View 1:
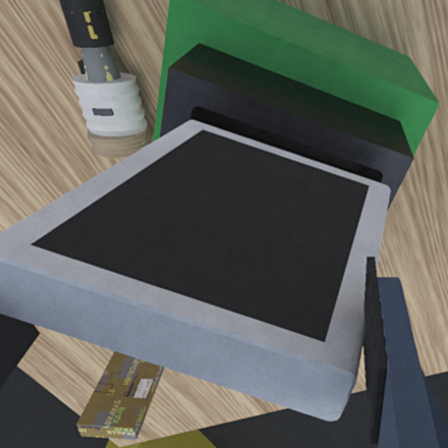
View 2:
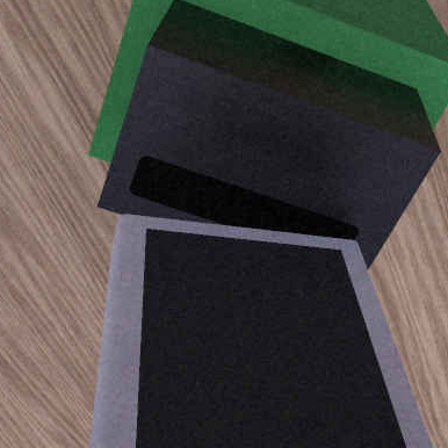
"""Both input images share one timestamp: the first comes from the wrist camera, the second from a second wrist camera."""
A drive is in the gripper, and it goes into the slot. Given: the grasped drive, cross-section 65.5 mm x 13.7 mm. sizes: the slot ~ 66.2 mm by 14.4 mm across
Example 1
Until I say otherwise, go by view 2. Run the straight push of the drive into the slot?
No. Swing the drive's tail end 11° left and 2° closer to the camera, pivoting on its leading end. Roll it 5° clockwise, as seen from its tail end. Shift the drive 0.5 mm right and 1.5 mm closer to the camera. Then slide it straight in.

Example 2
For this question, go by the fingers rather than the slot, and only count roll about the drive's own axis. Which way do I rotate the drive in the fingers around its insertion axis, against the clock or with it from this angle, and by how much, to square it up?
Against the clock, 16°

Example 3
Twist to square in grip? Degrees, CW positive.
-16°

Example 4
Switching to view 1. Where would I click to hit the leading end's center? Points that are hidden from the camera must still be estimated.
[286, 172]

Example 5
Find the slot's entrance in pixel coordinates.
[287, 159]

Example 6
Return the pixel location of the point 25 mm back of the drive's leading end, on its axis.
[261, 206]

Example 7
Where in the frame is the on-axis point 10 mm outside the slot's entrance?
[285, 172]

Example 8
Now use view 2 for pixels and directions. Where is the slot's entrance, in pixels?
[245, 210]

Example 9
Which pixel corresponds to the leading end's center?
[239, 245]

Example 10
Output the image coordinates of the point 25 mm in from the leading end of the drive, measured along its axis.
[249, 321]

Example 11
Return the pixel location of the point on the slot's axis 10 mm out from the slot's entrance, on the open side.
[242, 233]

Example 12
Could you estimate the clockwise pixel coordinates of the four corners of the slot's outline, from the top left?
[141, 153], [361, 228], [341, 263], [127, 193]

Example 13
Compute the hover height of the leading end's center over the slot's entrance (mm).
13.1

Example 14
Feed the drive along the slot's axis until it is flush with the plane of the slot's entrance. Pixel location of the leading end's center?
[243, 214]

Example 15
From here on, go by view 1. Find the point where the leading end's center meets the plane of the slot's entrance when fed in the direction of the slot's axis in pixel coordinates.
[289, 155]
